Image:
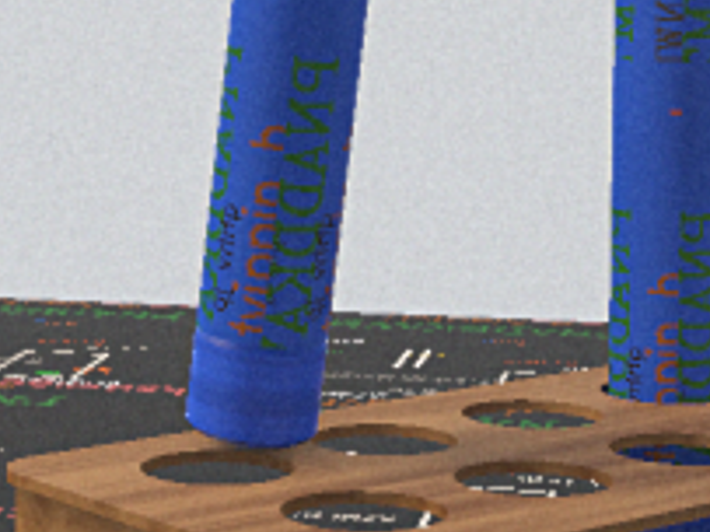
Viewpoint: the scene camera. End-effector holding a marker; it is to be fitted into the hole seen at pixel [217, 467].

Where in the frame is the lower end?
[250, 429]
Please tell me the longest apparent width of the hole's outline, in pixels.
156
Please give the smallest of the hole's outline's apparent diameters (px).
35
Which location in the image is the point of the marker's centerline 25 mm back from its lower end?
[271, 249]
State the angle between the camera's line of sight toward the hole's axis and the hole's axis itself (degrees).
77
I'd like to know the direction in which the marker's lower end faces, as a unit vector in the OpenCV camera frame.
[-0.11, 0.98, 0.16]
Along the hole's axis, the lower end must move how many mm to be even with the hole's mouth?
2.4 mm
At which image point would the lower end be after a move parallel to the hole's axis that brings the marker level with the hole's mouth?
[250, 447]
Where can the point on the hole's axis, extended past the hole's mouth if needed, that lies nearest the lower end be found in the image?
[217, 448]
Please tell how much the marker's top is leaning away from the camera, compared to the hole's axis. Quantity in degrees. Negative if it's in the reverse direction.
-5
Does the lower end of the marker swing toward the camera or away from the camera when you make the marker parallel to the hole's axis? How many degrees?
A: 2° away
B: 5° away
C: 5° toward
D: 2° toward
C
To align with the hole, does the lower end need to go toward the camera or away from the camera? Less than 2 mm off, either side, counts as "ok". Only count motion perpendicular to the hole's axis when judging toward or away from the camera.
Toward
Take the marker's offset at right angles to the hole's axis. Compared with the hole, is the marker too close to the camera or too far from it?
Too far
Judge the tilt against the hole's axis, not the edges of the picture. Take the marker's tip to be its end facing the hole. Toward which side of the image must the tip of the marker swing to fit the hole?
Right
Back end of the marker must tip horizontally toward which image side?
Left
